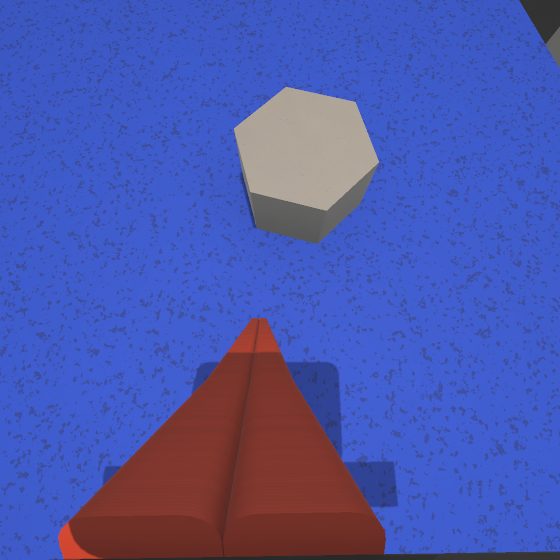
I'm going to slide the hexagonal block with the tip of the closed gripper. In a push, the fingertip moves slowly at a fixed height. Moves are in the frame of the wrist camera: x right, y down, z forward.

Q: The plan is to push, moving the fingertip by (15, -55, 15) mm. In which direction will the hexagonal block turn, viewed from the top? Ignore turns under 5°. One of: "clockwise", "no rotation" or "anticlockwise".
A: no rotation
